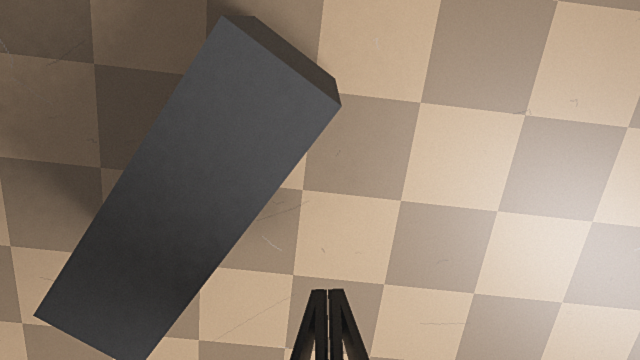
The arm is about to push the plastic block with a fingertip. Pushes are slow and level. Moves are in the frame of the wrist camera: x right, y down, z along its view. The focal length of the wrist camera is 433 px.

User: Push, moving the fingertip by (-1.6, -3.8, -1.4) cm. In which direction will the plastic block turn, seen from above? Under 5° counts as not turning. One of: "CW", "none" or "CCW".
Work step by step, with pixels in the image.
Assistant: The push goes from (327, 301) to (243, 122).
In the image, it goes mostly up.
The center of mass is at (198, 185). Projected to the push's height, it's at (188, 199).
The push's line passes right of the center of mass.
Pushing up, right of the center of mass, turns it counterclockwise.
Answer: CCW
